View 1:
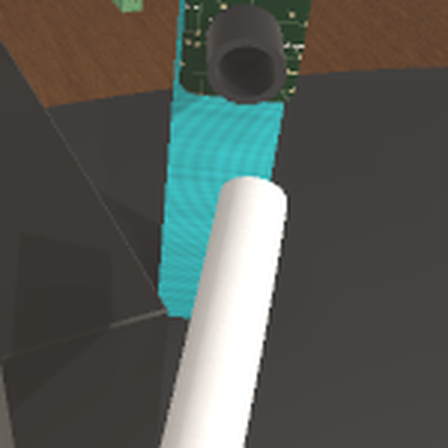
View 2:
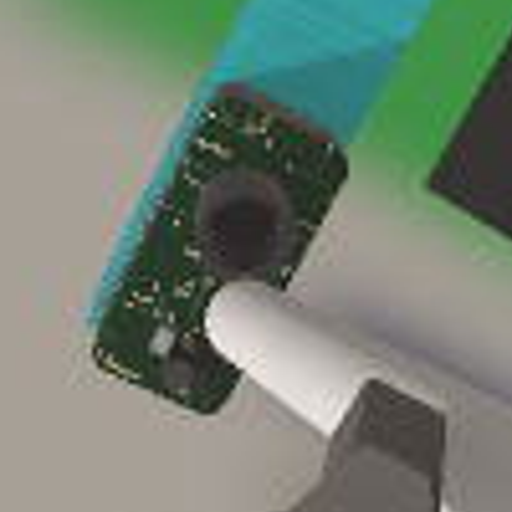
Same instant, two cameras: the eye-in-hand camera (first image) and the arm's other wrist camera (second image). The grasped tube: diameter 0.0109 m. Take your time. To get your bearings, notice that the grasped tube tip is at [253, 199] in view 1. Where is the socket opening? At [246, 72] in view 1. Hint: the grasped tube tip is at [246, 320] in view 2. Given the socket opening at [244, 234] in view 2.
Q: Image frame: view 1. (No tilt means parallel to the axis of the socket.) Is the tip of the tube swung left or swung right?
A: It's swung right.
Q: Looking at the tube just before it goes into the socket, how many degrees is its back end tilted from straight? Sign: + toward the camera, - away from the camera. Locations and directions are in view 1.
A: -11.5°
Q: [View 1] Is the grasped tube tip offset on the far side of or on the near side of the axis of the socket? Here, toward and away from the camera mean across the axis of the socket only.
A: near side
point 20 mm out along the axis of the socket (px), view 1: [249, 125]
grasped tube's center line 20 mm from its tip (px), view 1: [232, 302]
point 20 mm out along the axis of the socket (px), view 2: [246, 266]
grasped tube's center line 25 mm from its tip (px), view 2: [299, 354]
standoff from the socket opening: 0.044 m
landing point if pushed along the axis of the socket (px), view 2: [240, 241]
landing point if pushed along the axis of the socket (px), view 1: [247, 67]
